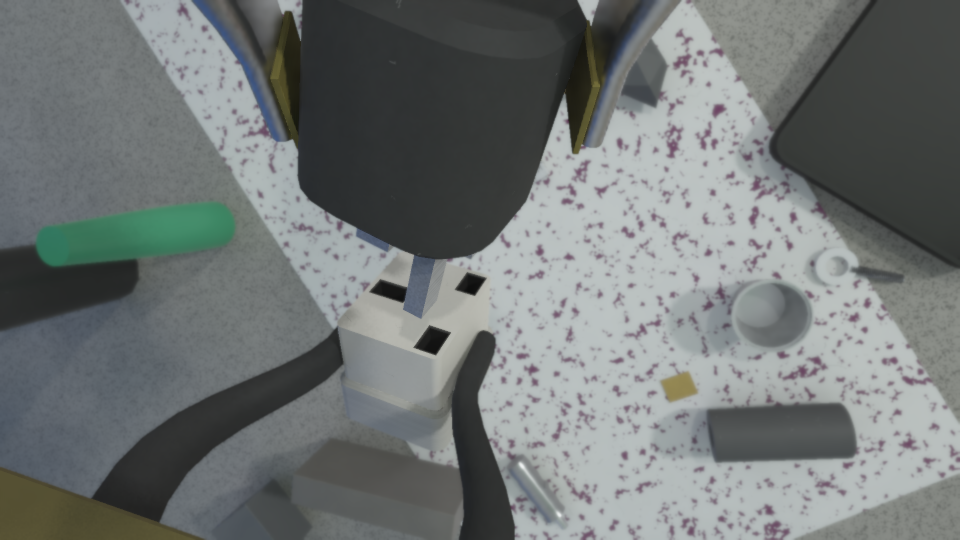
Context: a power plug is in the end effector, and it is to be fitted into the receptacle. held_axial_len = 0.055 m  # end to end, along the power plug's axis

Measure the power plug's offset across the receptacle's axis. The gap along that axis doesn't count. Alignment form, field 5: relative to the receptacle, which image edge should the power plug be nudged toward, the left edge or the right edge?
Right edge

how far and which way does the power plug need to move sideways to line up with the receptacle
2 mm right

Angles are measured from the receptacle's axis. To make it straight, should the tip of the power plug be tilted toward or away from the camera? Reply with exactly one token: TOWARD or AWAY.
TOWARD

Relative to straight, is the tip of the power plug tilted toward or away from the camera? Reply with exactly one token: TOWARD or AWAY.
AWAY

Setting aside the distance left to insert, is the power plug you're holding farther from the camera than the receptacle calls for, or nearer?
Nearer

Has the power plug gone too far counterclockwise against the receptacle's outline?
No

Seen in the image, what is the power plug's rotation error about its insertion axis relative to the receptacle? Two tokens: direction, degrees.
clockwise 2.0

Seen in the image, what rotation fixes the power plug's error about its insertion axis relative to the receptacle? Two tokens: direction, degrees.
anticlockwise 2.0

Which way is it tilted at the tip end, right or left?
left

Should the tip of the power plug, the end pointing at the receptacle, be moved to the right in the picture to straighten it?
Yes

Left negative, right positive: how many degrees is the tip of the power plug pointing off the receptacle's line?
-10.7°
